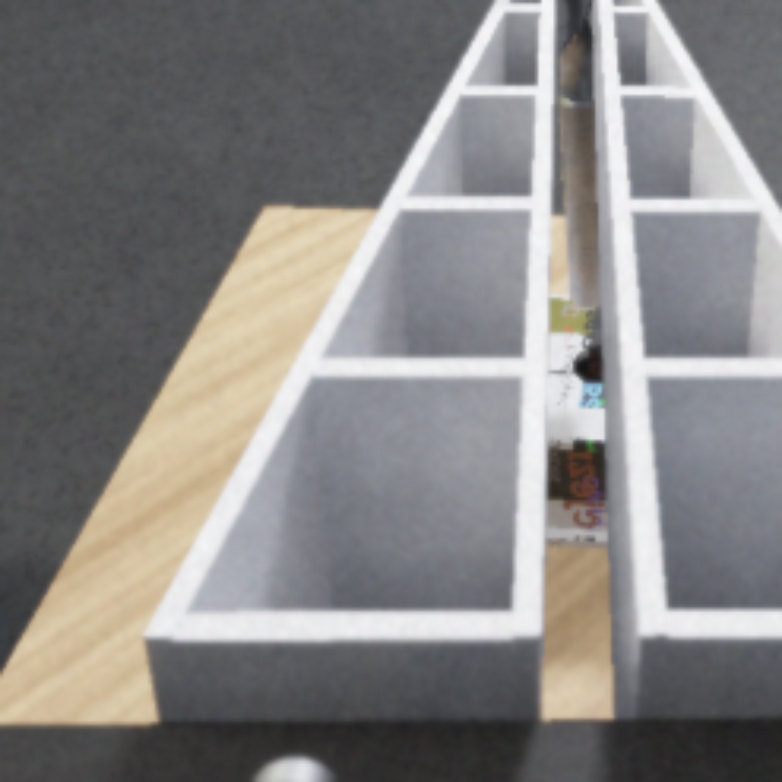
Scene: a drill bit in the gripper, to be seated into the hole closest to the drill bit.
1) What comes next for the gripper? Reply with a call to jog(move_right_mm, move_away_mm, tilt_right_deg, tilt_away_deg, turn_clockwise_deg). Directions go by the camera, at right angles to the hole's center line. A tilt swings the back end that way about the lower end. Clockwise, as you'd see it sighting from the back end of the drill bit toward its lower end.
jog(0.6, -0.1, -1, 0, 0)
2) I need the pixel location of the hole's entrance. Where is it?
(598, 365)
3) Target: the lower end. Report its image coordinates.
(590, 296)
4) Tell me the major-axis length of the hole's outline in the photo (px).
52 px
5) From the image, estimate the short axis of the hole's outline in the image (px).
39 px
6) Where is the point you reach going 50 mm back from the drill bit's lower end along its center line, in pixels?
(577, 38)
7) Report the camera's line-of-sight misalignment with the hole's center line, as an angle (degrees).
45.6°
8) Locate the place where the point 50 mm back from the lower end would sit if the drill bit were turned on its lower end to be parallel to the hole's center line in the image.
(572, 40)
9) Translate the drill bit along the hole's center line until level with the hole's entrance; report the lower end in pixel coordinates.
(594, 365)
